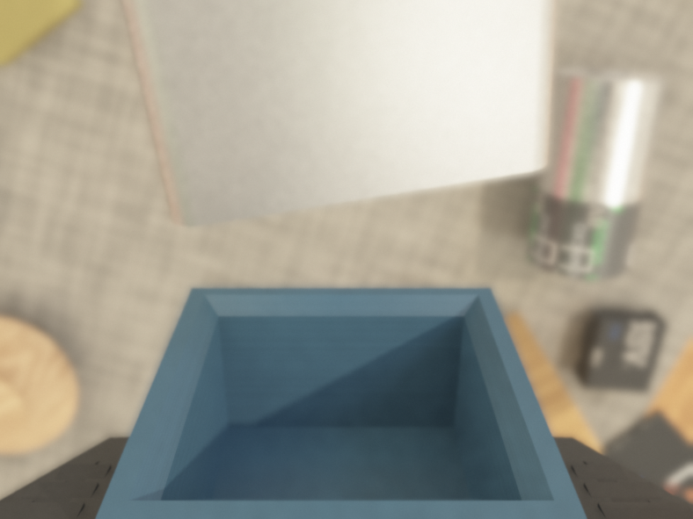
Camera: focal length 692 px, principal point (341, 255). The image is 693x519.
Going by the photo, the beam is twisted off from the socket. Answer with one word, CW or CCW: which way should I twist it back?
CW
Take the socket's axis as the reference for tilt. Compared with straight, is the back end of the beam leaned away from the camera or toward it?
Toward the camera
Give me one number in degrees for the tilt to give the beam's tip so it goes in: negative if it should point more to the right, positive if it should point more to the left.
+5°
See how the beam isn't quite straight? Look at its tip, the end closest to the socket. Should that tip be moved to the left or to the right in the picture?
Left
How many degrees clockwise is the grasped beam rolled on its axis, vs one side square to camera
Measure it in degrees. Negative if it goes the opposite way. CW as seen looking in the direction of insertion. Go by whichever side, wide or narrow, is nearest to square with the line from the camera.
-9
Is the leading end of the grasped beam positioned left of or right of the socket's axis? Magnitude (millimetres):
left, 0.6 mm
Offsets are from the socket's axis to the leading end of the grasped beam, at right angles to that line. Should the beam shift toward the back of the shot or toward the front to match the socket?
Toward the front
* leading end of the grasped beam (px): (334, 137)
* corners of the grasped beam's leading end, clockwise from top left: (176, 116), (438, 78), (558, 167), (169, 231)
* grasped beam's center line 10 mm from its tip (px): (323, 27)
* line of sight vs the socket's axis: 55°
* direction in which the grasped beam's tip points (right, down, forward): [0.09, 0.87, 0.48]
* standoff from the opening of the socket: 25.3 mm
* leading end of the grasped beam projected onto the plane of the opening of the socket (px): (335, 362)
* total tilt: 6°
